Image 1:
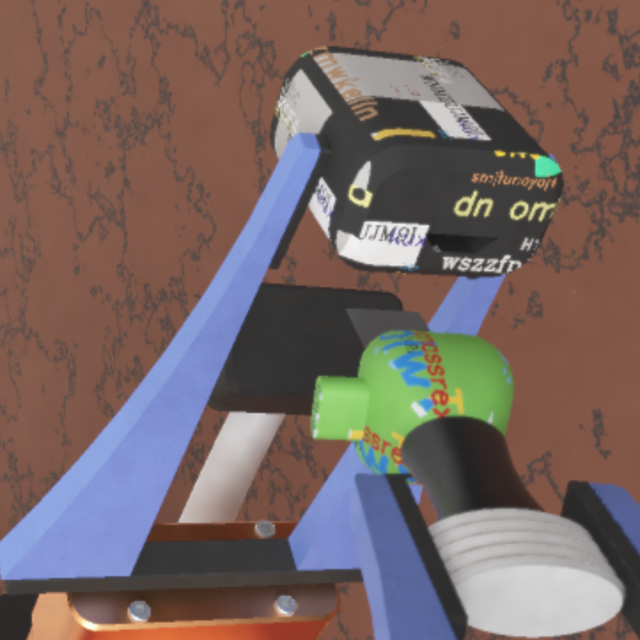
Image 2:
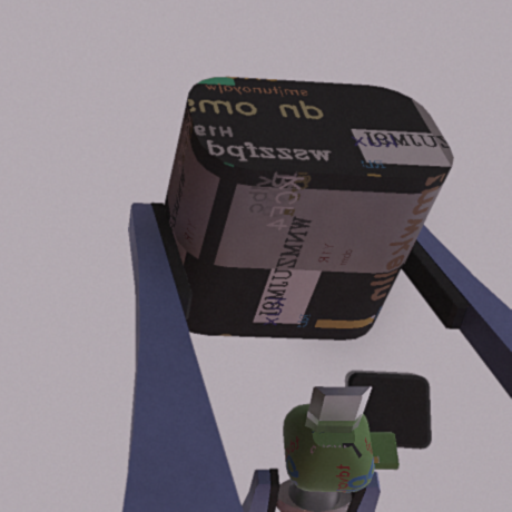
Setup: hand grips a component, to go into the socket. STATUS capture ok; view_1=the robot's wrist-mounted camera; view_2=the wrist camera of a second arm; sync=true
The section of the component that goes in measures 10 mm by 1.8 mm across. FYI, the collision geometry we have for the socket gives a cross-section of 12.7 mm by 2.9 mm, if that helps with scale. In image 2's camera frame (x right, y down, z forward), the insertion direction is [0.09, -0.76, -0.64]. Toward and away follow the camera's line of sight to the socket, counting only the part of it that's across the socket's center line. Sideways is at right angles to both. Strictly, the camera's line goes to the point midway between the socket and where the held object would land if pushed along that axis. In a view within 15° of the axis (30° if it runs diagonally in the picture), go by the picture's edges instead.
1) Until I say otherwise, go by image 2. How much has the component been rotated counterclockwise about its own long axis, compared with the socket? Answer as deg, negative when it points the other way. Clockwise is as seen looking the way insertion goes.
5.9

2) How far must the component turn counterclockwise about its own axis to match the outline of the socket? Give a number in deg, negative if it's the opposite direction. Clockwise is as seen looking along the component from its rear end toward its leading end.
-5.9

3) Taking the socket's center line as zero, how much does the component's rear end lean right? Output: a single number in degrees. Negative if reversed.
5.6

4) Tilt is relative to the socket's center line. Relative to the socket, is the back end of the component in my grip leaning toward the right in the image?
Yes

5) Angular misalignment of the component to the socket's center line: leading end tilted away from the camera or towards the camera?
Towards

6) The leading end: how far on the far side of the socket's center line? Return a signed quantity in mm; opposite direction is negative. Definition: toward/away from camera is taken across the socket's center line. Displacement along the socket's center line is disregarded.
10.3

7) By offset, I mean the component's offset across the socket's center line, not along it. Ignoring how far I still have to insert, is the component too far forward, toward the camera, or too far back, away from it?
It's too far back.
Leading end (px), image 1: (380, 315)
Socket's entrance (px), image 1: (458, 243)
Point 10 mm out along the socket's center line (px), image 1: (486, 281)
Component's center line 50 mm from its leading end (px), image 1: (480, 499)
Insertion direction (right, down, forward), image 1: [-0.26, -0.64, 0.72]
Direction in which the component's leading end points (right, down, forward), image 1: [-0.07, -0.45, 0.89]
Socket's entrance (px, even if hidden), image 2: (252, 312)
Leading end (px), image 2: (343, 391)
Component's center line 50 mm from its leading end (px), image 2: (317, 481)
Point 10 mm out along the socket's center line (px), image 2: (239, 351)
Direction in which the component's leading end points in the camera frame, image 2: [-0.15, -0.60, -0.79]
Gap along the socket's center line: 19.6 mm
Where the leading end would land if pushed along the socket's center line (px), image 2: (379, 318)
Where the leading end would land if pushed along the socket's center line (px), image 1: (331, 237)

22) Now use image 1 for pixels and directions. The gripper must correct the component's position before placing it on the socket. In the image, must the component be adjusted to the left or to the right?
To the right

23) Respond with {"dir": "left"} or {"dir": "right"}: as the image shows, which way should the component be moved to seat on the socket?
{"dir": "right"}

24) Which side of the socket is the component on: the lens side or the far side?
the lens side

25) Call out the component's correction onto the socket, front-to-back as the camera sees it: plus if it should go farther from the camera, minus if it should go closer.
+15.0 mm
